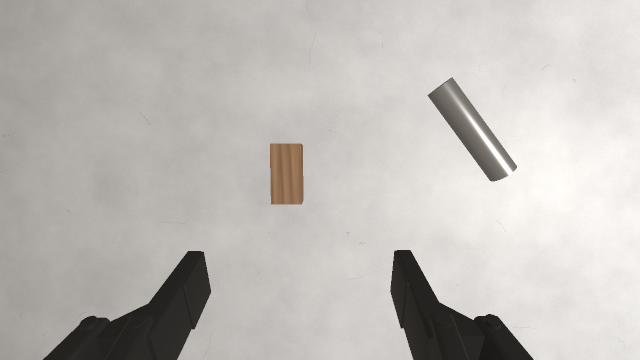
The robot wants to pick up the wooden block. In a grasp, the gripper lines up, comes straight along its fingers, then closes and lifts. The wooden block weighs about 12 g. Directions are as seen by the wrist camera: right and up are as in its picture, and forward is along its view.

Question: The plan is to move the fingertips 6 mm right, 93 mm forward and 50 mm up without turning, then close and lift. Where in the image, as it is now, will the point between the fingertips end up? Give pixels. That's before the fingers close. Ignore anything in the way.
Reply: [315, 167]

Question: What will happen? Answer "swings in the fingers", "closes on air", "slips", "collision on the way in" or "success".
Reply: success

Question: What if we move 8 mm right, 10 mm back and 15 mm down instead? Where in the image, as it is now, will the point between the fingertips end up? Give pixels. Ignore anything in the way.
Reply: [318, 314]

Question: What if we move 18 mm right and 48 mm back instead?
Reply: [351, 320]

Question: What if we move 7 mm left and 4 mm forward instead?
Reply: [284, 269]

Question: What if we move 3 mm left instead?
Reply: [292, 271]
